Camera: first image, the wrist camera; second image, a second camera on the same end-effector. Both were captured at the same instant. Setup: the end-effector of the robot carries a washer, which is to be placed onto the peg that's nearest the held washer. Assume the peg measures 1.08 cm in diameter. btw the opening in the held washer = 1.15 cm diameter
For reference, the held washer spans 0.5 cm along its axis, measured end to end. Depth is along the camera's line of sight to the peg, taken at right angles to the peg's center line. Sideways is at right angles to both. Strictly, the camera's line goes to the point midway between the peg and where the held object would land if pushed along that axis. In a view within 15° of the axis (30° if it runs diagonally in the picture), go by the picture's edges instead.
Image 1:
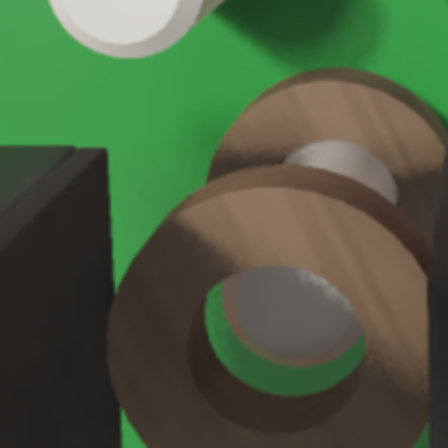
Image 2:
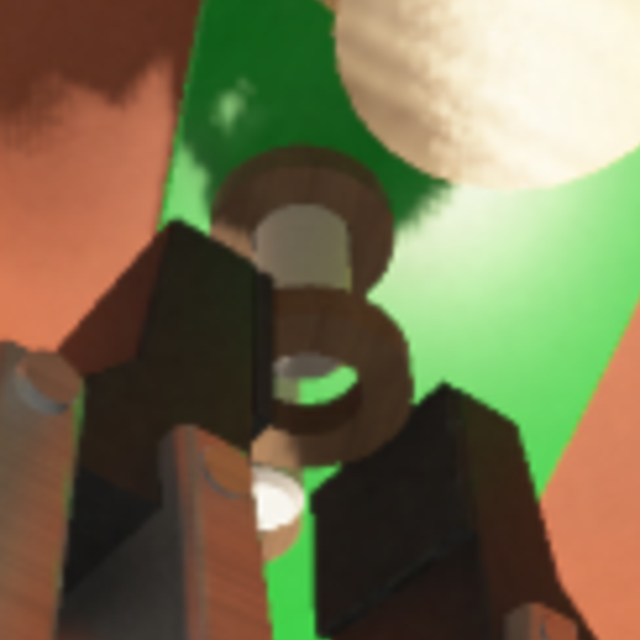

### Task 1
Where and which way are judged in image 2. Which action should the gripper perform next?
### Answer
It's lined up and straight, so slide it straight on.
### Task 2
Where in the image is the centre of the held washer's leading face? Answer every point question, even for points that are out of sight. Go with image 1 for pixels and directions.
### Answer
[289, 316]
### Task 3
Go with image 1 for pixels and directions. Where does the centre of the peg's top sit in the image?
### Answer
[294, 304]
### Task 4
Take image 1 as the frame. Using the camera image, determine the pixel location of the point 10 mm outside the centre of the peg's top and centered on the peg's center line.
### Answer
[266, 378]
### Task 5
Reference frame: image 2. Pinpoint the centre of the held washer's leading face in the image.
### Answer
[305, 364]
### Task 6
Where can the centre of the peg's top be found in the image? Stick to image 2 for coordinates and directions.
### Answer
[305, 352]
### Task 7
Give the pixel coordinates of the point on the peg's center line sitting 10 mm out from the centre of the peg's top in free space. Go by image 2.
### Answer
[307, 419]
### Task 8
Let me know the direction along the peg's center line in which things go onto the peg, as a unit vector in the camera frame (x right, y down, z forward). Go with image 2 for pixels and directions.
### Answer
[0.00, -0.63, 0.77]
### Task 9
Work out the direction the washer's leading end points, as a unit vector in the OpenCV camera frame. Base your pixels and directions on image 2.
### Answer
[0.00, -0.64, 0.77]
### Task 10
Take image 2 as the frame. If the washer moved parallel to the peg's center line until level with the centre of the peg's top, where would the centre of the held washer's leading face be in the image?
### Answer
[305, 352]
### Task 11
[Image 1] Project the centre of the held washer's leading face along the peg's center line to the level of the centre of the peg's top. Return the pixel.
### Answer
[294, 304]
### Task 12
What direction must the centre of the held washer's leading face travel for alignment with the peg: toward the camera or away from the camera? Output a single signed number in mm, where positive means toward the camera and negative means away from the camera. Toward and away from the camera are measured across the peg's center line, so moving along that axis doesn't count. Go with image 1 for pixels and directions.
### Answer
0.0
